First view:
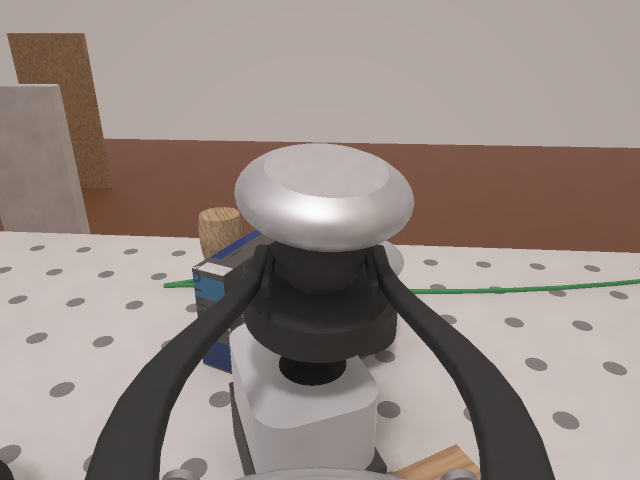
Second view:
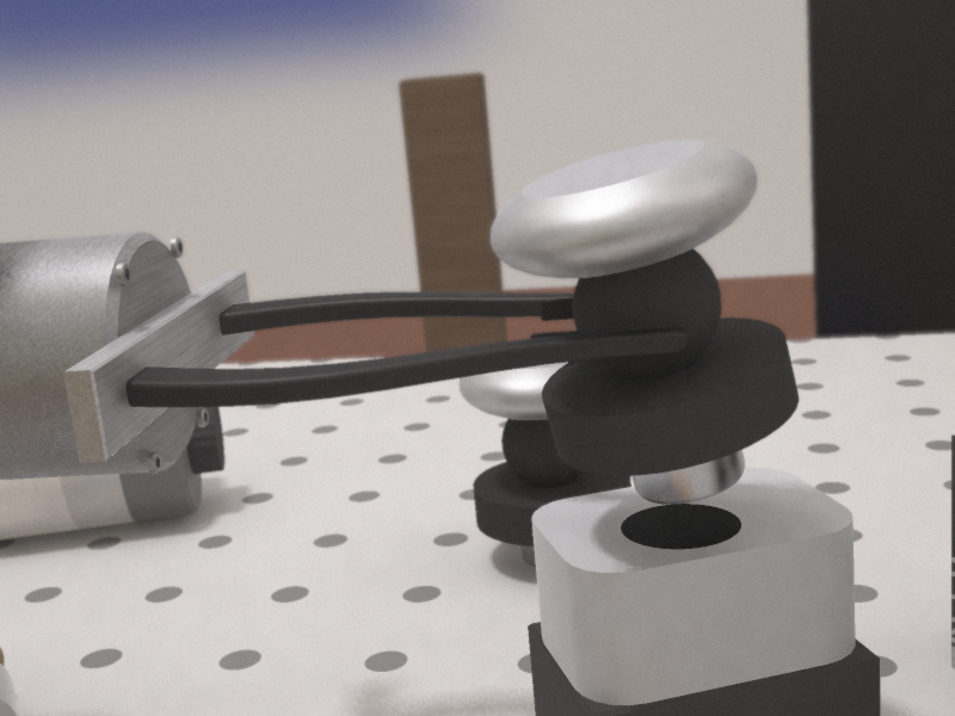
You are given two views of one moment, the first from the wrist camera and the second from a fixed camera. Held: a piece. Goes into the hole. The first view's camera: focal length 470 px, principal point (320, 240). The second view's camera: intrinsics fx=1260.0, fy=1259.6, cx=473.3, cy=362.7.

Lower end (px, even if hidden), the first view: (312, 335)
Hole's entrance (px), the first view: (312, 362)
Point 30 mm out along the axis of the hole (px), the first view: (312, 298)
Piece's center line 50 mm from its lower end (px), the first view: (321, 231)
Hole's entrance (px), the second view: (680, 525)
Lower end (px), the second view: (690, 479)
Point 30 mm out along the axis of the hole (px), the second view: (673, 401)
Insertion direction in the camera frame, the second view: [0.09, 0.96, 0.25]
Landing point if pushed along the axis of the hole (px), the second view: (693, 525)
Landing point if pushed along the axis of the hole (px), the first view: (312, 358)
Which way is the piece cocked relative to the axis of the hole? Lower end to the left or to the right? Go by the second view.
Right
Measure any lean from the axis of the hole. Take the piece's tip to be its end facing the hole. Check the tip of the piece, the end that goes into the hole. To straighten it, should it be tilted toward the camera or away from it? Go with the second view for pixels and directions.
Toward the camera
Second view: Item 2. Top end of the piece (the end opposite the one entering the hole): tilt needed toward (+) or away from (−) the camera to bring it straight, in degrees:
-4°
